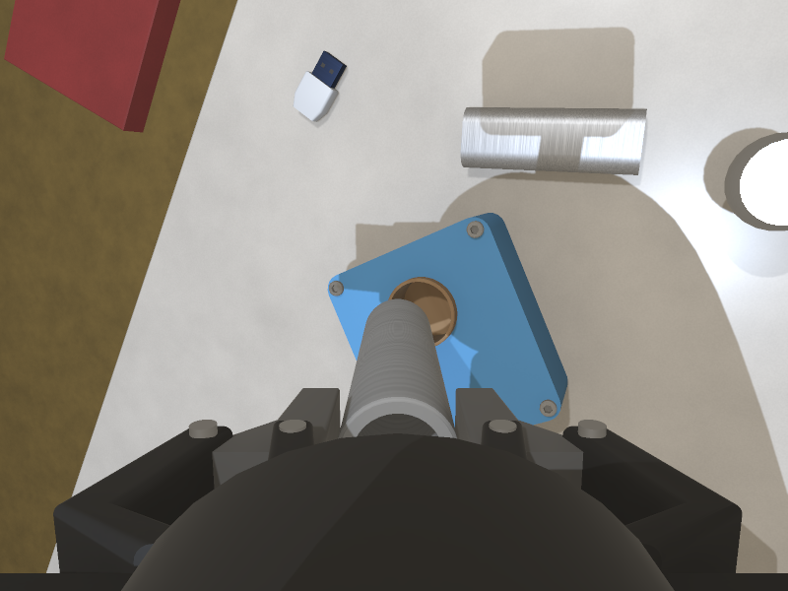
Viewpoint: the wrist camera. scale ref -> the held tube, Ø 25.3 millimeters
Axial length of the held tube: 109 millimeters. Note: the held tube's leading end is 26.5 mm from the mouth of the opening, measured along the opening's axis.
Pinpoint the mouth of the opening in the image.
[419, 314]
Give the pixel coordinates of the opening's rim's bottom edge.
[419, 345]
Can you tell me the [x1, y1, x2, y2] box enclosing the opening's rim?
[389, 281, 451, 345]
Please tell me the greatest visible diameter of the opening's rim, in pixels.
66
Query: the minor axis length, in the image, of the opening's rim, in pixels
60
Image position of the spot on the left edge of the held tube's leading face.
[364, 331]
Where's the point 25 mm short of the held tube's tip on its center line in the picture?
[397, 348]
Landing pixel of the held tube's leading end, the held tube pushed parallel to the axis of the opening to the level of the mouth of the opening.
[420, 316]
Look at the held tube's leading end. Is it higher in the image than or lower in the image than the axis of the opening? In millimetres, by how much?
1 mm lower
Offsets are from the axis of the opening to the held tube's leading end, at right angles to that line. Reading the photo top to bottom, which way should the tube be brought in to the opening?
Toward the top
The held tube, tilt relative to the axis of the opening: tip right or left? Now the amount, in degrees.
21° left
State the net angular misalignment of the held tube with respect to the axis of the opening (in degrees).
21
